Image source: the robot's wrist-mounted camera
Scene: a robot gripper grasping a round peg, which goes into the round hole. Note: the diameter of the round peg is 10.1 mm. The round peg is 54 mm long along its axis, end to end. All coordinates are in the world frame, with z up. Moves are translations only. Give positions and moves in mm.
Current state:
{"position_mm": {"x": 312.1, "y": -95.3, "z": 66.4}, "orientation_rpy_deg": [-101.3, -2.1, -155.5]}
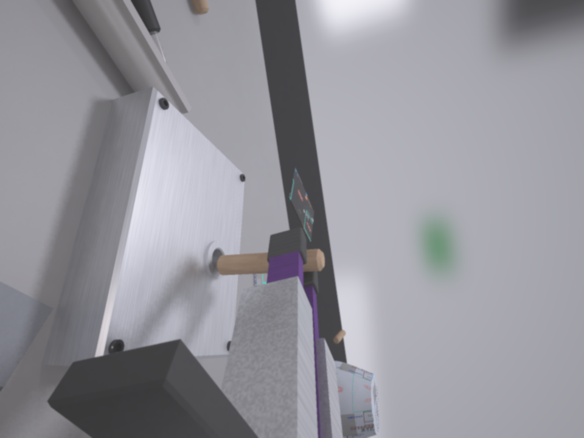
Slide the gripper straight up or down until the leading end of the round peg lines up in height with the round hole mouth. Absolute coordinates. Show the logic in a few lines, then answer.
Now at {"x": 312.1, "y": -95.3, "z": 66.4}
Move by {"x": 0.0, "y": 0.0, "z": -1.4}
x: 312.1 + 0.0 = 312.1
y: -95.3 + 0.0 = -95.3
z: 66.4 - 1.4 = 65.0
Answer: {"x": 312.1, "y": -95.3, "z": 65.0}
